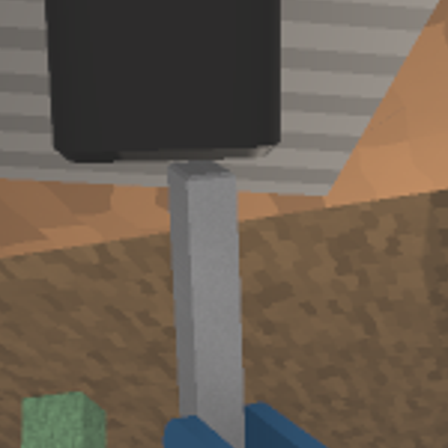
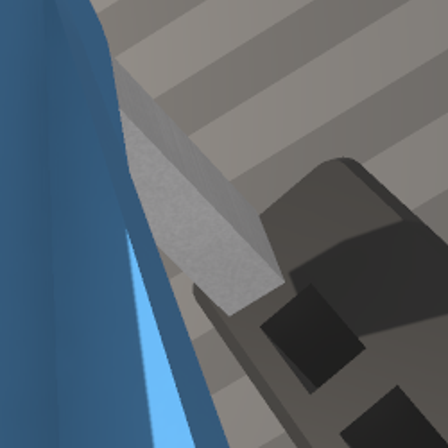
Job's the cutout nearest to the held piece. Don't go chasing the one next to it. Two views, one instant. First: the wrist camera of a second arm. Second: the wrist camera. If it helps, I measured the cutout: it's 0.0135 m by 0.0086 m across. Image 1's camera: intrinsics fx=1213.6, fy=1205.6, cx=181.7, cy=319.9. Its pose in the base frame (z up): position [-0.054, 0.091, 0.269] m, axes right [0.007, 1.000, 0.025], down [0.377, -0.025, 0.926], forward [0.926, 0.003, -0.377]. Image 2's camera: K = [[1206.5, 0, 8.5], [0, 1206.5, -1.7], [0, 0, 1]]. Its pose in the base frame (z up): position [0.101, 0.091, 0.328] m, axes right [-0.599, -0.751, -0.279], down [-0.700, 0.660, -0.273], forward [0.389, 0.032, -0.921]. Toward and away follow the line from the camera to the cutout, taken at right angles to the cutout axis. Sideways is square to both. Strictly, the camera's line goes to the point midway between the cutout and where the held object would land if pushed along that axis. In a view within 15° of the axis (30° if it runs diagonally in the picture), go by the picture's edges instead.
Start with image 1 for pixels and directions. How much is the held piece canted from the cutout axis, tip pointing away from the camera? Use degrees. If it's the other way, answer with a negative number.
0
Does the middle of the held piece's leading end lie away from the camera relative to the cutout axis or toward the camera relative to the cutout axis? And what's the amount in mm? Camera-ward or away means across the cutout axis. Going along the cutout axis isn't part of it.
6.5 mm away
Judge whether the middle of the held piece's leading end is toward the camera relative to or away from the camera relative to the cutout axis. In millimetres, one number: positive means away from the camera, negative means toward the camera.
+6.5
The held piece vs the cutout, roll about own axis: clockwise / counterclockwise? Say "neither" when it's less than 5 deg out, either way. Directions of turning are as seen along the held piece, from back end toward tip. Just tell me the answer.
Clockwise
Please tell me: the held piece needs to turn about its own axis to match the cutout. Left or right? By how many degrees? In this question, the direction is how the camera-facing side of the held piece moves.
13 deg left
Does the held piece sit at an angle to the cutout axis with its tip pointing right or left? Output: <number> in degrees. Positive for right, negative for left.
-1
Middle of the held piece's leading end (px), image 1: (200, 167)
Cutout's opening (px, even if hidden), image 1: (199, 115)
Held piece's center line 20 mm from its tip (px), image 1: (205, 284)
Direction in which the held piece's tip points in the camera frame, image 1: [-0.05, -0.94, -0.32]
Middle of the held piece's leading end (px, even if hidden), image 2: (246, 265)
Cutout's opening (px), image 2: (310, 336)
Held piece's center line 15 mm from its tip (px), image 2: (178, 195)
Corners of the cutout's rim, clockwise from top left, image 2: (259, 326), (310, 283), (366, 348), (310, 395)
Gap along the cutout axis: 9.4 mm
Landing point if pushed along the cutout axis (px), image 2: (284, 307)
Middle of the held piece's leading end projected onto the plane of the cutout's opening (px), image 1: (199, 109)
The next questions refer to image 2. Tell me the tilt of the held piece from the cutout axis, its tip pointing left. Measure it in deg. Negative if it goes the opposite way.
-1
